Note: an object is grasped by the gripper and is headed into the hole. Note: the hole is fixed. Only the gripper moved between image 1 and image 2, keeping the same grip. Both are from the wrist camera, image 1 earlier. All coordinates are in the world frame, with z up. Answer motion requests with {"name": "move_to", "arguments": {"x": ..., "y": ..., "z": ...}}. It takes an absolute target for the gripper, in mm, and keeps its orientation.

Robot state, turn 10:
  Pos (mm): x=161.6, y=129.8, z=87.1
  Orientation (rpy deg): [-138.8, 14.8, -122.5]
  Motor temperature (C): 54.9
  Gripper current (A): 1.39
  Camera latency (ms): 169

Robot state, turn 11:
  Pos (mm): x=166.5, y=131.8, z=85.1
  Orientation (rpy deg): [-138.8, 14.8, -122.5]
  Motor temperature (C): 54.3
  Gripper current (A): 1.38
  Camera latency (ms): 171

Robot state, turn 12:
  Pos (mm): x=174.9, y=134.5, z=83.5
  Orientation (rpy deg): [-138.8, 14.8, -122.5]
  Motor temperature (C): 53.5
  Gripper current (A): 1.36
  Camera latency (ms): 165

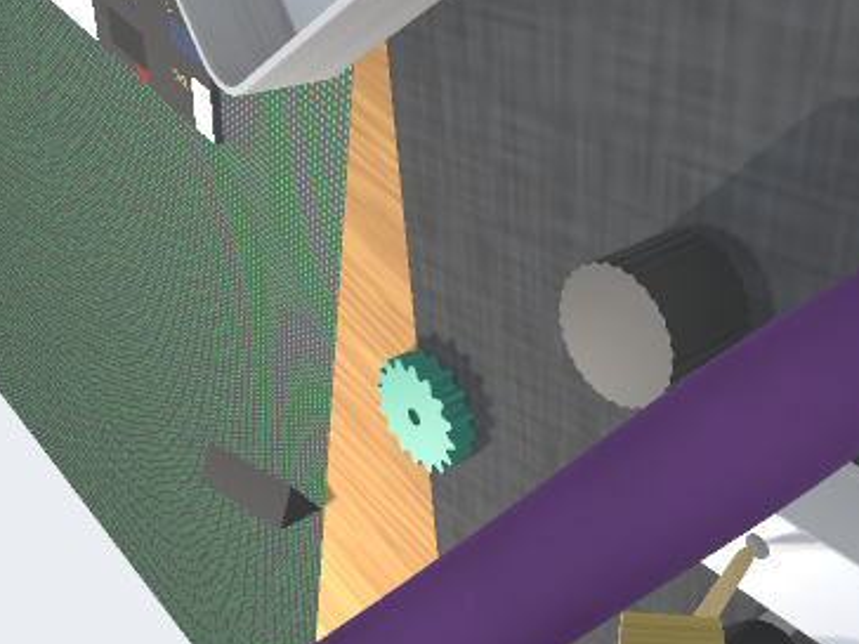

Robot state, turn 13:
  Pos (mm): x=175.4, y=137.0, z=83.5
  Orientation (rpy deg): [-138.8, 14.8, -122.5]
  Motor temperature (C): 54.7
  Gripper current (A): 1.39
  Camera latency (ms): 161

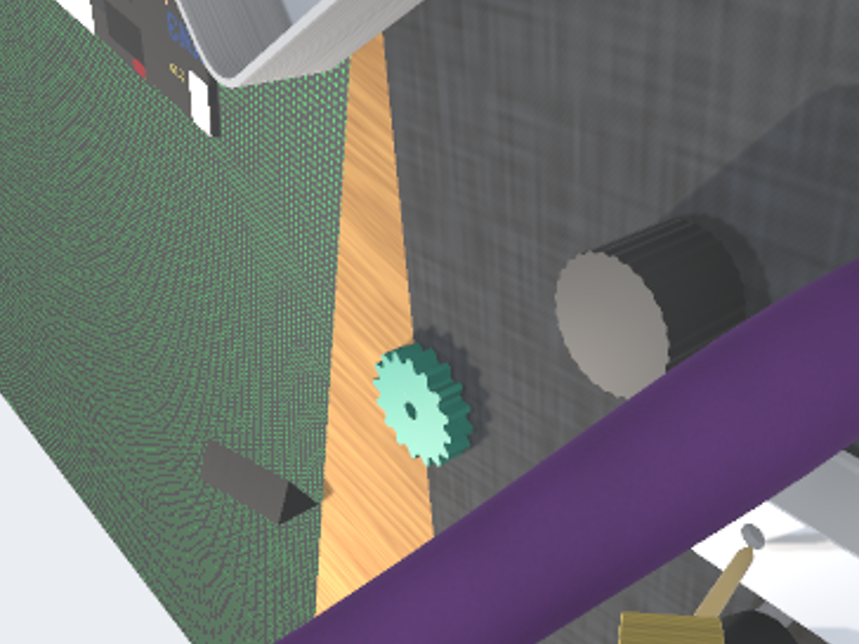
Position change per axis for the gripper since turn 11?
x=8.9, y=5.2, z=-1.6
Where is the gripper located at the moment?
x=175.4, y=137.0, z=83.5
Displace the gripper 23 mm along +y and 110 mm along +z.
{"name": "move_to", "arguments": {"x": 175.4, "y": 160.0, "z": 193.5}}
